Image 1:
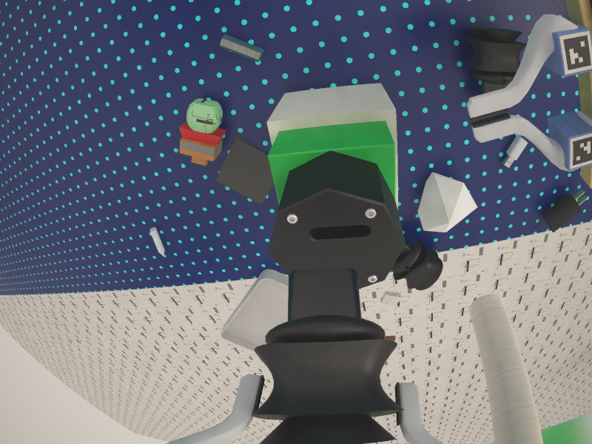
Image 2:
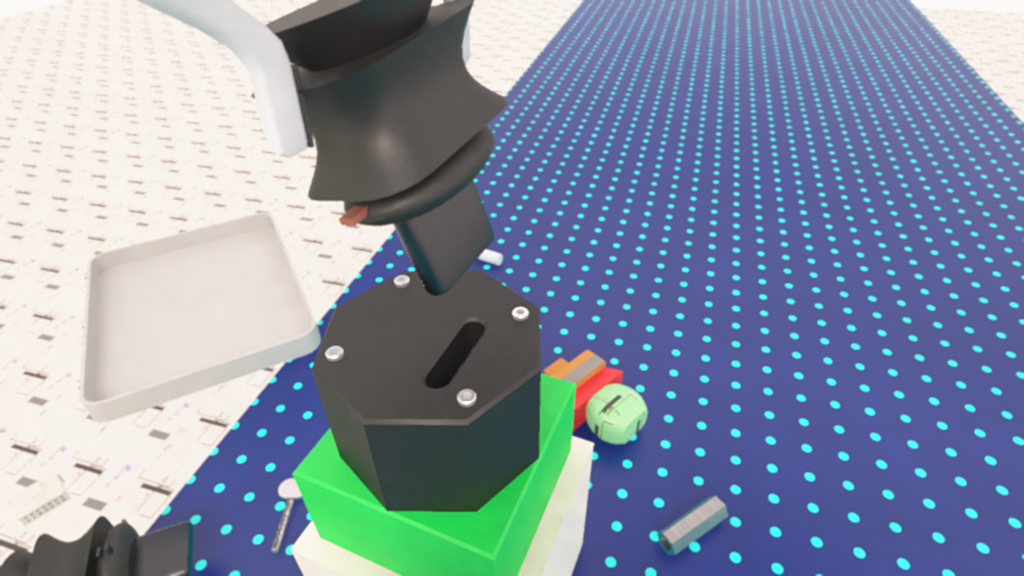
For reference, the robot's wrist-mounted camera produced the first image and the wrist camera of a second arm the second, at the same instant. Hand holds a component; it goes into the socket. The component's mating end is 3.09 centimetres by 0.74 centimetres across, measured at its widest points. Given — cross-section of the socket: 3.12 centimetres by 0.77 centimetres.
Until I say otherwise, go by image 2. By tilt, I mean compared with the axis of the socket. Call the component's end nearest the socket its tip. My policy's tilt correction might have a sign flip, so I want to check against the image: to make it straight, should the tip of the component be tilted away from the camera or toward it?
The tip should be tilted away from the camera.
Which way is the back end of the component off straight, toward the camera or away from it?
Away from the camera, by 5.7°.
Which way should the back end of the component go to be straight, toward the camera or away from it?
Toward the camera, by 5.7°.
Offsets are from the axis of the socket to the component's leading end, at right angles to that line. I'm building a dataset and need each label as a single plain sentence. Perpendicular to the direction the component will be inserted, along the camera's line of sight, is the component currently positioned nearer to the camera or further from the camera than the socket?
It is positioned further from the camera.
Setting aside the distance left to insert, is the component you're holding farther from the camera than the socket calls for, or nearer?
Farther
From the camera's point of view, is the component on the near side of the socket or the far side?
The far side.
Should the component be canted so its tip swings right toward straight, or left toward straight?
Left
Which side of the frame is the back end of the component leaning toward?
Left
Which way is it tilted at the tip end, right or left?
right
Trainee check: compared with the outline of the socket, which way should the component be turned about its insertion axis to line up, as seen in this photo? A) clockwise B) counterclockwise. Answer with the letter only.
B
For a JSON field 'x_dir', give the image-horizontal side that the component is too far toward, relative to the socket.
right
